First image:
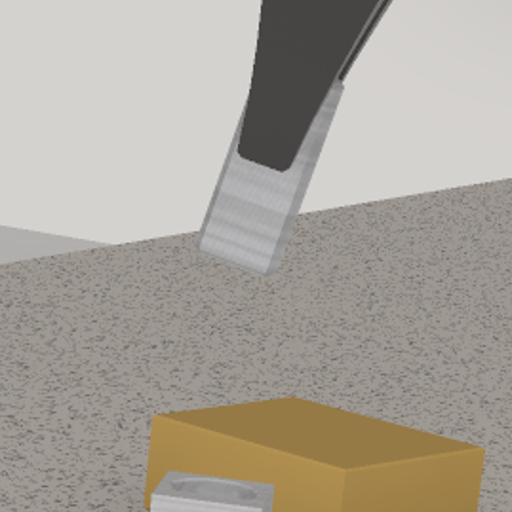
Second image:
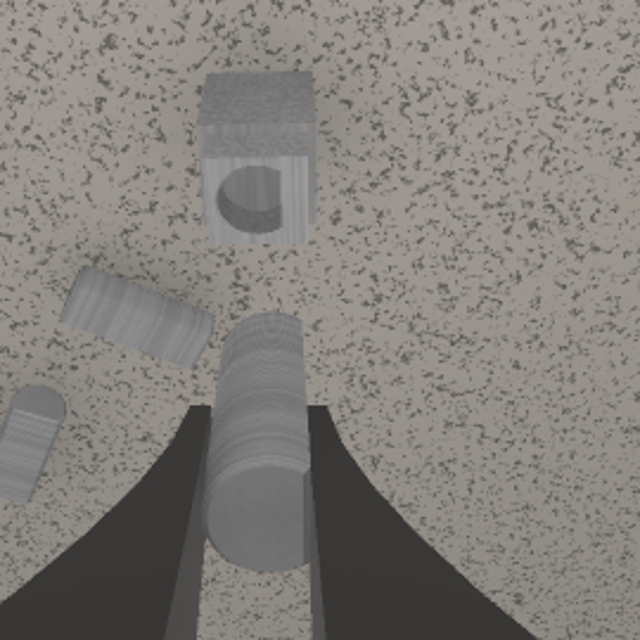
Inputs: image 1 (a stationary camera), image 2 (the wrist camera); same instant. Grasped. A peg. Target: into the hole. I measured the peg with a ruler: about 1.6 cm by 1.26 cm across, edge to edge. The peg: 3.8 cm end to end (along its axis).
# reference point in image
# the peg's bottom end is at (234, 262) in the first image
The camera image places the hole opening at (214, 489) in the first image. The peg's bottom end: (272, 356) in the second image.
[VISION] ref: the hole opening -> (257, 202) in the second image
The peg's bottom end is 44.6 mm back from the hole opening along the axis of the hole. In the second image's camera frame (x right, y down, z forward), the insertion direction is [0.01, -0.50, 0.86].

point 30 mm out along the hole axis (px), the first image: (230, 335)
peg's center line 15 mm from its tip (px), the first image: (261, 186)
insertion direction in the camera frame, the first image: [-0.07, 0.97, 0.22]
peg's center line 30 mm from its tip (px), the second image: (270, 477)
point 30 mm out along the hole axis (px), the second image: (252, 296)
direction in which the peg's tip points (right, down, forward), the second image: [0.00, -0.28, 0.96]
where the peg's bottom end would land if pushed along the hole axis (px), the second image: (275, 202)
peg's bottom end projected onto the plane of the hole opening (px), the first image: (210, 493)
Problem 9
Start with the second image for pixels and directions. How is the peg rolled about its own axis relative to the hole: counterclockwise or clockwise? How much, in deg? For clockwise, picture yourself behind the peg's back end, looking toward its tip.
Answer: clockwise, 2°
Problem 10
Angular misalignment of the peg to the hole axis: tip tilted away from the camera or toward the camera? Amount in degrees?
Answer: away, 14°
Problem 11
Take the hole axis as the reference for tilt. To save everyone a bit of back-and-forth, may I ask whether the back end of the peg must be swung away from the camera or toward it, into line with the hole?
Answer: Away
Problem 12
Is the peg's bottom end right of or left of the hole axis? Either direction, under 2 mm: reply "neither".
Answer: right
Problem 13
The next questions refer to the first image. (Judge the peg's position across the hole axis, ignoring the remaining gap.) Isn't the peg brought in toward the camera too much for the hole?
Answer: Yes
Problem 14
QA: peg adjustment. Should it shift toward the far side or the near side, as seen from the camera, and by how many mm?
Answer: Far side, 4 mm
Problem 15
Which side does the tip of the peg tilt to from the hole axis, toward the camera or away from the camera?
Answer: away
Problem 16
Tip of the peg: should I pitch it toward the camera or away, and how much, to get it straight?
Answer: Toward, 2°
